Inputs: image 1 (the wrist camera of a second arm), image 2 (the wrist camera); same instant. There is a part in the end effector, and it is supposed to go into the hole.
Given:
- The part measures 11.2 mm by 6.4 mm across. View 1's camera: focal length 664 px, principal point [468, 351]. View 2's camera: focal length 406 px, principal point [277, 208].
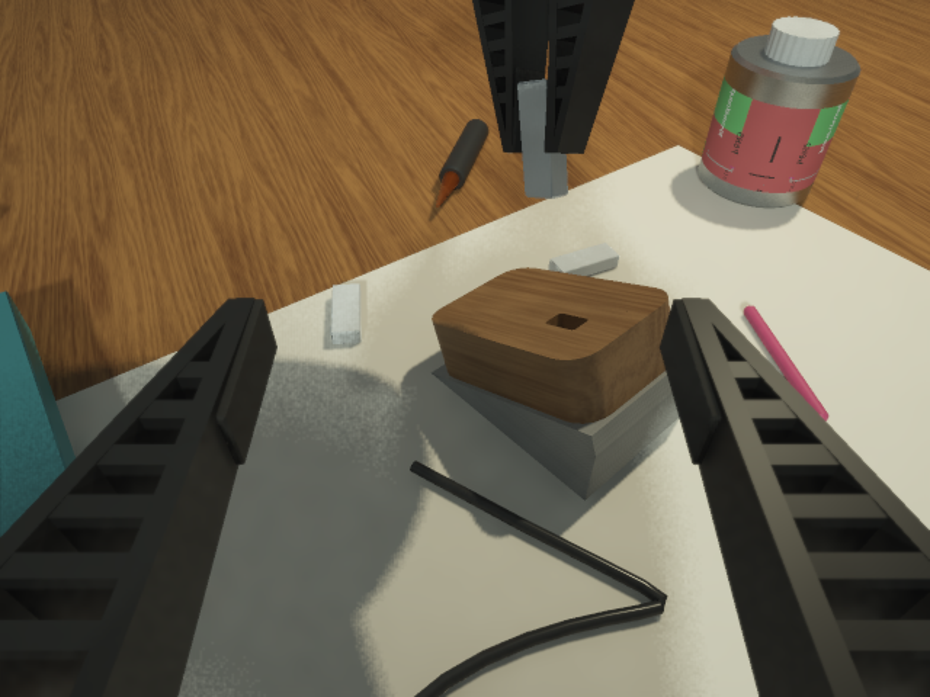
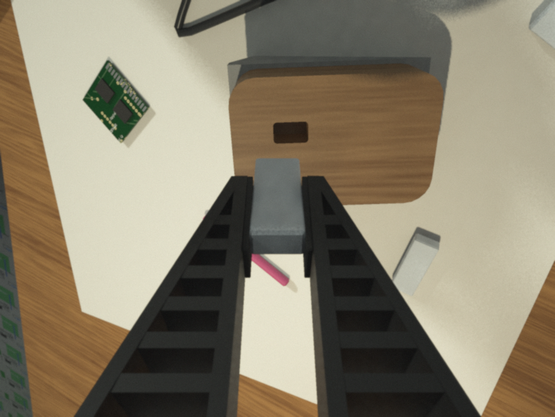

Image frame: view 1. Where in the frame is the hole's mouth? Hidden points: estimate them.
[566, 321]
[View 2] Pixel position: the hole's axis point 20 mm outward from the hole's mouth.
[292, 150]
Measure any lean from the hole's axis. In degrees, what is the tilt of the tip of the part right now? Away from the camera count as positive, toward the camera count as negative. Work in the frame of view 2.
-10°
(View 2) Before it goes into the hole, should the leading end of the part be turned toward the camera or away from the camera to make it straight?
away
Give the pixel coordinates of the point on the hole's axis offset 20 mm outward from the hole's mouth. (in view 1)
[554, 262]
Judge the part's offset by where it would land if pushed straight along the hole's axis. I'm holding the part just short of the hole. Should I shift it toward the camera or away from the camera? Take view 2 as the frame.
I should shift it away from the camera.
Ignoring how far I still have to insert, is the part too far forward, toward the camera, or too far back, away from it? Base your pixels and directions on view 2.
It's too far forward.
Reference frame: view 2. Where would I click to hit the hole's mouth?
[290, 132]
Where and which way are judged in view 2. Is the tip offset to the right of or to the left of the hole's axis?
left
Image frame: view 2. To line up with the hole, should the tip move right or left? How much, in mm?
5 mm right
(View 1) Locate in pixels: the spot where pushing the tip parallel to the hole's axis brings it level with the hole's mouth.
[572, 328]
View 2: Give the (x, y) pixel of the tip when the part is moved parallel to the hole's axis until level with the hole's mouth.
[277, 126]
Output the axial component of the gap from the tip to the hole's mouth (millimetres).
41
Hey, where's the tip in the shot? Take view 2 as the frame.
[277, 167]
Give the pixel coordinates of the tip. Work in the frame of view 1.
[546, 196]
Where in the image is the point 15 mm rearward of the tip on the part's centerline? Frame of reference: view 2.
[277, 201]
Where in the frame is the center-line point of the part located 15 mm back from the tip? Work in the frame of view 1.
[543, 139]
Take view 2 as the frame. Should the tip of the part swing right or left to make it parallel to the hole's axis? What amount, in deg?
1° left
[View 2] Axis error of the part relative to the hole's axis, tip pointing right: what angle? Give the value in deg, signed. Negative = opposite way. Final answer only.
1
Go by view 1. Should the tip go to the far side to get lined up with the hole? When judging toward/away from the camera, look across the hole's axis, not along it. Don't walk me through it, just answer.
yes
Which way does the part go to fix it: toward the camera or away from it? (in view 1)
Away from the camera, 5 mm.
